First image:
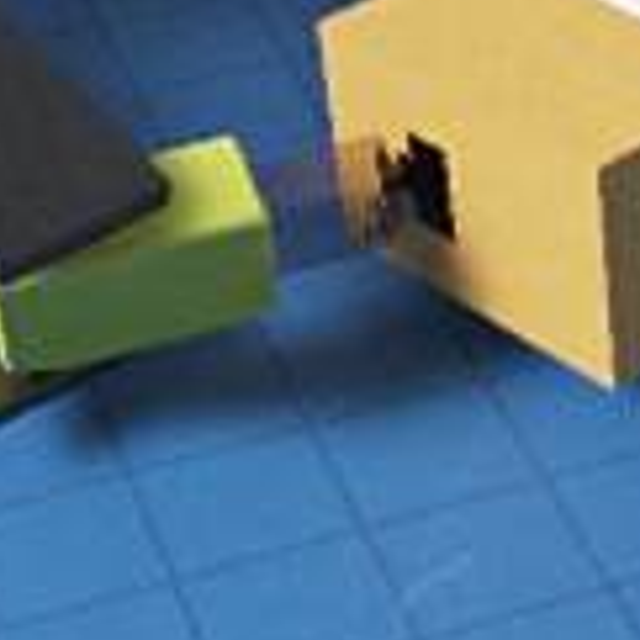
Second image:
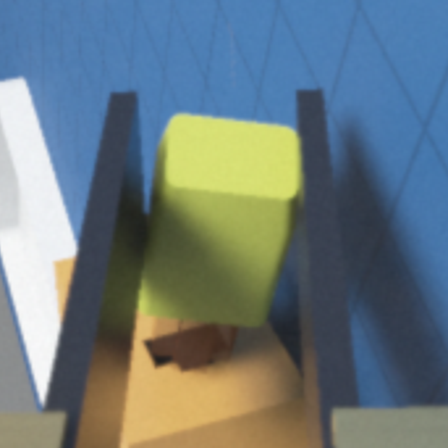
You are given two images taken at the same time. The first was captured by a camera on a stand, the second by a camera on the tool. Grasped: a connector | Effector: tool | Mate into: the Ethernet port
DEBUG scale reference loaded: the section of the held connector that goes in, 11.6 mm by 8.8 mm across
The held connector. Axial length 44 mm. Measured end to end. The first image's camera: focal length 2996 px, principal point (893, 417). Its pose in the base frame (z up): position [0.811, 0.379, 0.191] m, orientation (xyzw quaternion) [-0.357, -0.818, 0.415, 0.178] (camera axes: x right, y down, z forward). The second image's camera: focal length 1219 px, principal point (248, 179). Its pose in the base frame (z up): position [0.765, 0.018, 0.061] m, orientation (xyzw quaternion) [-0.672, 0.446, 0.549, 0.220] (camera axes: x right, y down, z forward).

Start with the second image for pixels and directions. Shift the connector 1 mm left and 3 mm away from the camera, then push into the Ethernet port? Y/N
No. Swing the connector's back end 7.5° left and 20.3° away from the camera, pivoting on its tip. Twist it 20.9° counterclockwise, as seen from its back end. Then make that move, and slide it straight in.
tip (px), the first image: (390, 188)
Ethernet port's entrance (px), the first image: (431, 186)
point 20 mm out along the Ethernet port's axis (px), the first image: (283, 261)
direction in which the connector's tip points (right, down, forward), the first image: [0.90, -0.28, 0.33]
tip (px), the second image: (190, 339)
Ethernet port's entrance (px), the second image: (186, 344)
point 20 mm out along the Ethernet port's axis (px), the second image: (182, 235)
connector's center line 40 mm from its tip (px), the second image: (228, 174)
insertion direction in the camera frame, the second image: [0.00, 0.84, 0.54]
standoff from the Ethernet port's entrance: 3 mm
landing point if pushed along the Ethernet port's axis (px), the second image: (191, 356)
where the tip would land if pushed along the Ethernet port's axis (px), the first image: (414, 176)
